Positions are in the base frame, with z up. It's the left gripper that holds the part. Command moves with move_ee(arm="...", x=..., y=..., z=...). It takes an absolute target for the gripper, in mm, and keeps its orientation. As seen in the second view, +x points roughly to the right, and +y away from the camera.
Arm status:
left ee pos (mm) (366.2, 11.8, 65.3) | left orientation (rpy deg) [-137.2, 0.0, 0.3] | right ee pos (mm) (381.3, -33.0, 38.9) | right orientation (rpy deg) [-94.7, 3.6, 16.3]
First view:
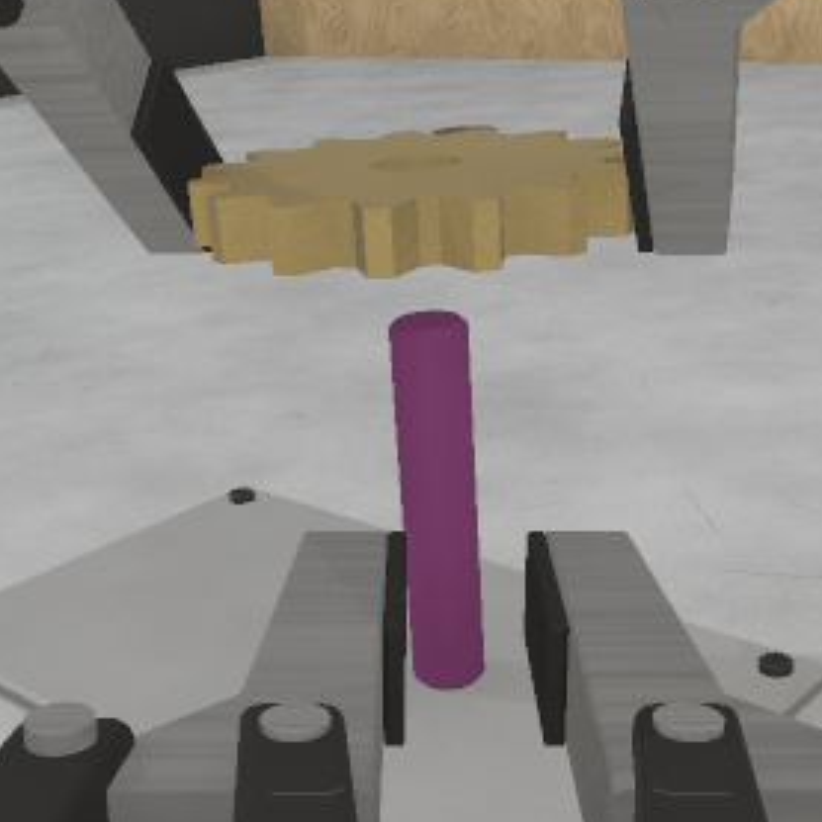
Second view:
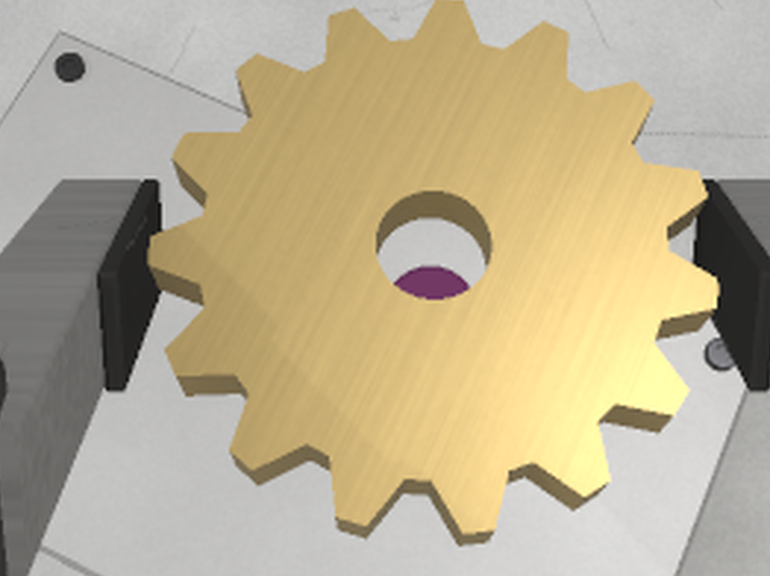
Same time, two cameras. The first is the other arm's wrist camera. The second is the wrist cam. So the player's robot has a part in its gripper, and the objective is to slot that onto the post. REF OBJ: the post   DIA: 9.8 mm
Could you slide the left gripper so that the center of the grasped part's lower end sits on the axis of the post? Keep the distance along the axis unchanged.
move_ee(arm="left", x=366.7, y=11.8, z=65.3)
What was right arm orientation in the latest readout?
[-94.7, 3.6, 16.3]
